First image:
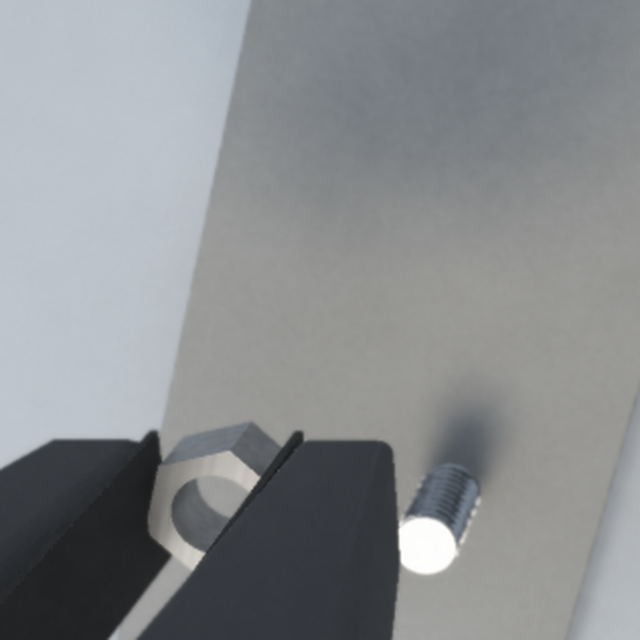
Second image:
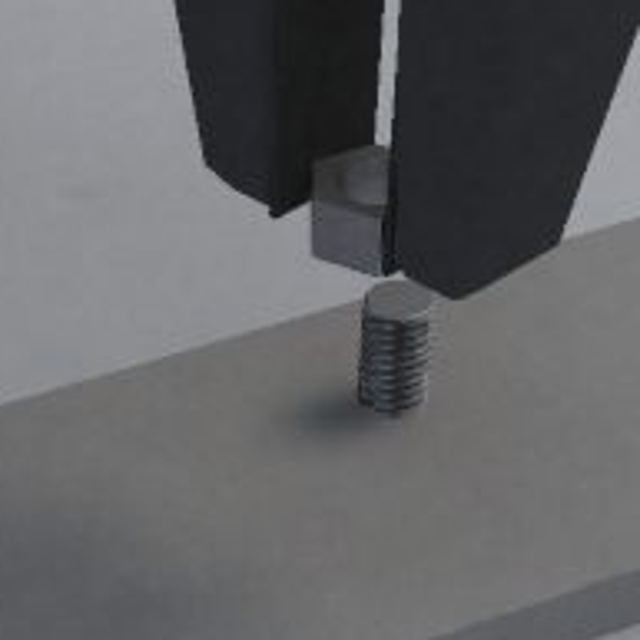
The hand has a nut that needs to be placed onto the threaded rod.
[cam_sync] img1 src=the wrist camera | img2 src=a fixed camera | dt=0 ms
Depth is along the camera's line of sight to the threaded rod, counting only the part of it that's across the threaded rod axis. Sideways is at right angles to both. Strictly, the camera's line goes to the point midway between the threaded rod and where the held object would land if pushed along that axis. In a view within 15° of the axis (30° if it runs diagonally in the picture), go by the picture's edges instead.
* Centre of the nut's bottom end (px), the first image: (239, 481)
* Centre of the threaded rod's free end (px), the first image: (424, 545)
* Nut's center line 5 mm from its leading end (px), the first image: (215, 514)
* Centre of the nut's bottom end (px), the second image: (375, 240)
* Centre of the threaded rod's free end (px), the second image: (399, 297)
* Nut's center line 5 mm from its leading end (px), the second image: (379, 182)
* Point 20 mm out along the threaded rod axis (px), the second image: (416, 81)
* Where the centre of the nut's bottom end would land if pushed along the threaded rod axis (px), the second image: (362, 419)
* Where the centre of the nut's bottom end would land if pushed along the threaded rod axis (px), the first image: (306, 391)
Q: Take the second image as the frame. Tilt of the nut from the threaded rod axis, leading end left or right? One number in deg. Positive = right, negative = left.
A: 0
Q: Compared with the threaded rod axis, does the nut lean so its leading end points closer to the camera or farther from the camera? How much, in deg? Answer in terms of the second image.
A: 0 deg
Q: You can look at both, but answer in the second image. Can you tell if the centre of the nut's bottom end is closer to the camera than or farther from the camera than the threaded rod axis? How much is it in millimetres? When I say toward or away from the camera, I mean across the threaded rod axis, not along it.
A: Closer, 17.7 mm
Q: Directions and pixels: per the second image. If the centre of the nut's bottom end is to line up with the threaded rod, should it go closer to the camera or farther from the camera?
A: Farther
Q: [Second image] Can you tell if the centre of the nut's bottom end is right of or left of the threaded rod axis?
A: Left
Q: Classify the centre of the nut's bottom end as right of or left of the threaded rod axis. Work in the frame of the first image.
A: Left
